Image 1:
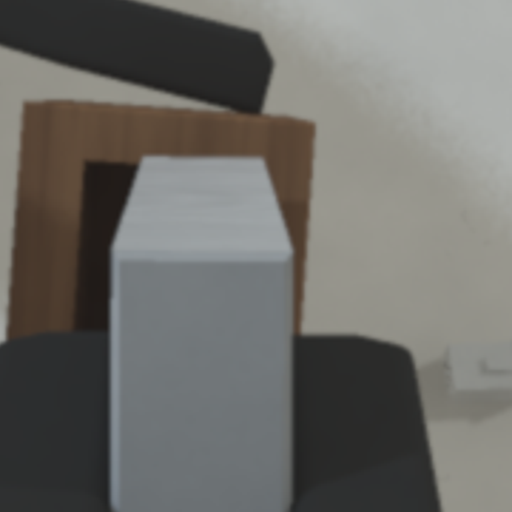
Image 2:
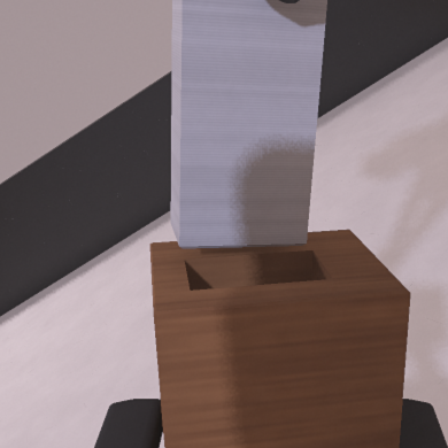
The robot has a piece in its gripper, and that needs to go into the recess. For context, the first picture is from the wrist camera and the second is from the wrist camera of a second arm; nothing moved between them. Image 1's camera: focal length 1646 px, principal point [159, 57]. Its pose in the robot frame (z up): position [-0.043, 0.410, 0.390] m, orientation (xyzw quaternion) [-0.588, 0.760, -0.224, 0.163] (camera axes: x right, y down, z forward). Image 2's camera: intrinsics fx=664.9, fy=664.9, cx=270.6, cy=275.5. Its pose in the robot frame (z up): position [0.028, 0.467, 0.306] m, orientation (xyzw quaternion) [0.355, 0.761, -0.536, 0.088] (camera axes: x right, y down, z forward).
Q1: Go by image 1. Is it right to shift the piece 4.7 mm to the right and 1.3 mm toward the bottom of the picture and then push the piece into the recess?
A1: No. That move goes the wrong way. Swing the piece's rear end 4° toward the top of the picture, pivoting on its tip. Roll it 4° clockwise, as seen from its rear end. Move the piece 4.7 mm to the left and 1.3 mm toward the bottom of the picture. Then slide it straight in.
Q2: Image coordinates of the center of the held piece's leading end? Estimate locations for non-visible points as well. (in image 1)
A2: [202, 258]
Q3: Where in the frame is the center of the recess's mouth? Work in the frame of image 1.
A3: [141, 271]
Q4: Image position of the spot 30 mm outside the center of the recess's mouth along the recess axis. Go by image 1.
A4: [124, 326]
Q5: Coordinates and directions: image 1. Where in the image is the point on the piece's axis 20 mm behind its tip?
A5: [201, 313]
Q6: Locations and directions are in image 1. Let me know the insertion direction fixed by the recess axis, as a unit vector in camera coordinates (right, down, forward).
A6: [0.02, 0.02, 1.00]
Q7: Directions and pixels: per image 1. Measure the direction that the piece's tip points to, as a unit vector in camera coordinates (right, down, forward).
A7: [0.03, -0.05, 1.00]
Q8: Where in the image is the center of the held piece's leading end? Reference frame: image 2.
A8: [236, 236]
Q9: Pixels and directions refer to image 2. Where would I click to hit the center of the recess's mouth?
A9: [255, 268]
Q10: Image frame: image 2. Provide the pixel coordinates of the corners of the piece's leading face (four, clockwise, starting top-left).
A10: [174, 227], [284, 225], [302, 245], [182, 248]
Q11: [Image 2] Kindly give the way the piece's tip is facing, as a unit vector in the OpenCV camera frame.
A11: [-0.06, 0.93, 0.36]
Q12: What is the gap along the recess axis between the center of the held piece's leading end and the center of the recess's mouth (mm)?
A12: 2.7
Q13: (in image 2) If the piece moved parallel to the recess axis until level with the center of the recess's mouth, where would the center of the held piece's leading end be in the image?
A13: [237, 256]
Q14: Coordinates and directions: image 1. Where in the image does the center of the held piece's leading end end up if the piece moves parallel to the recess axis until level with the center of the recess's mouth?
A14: [202, 255]
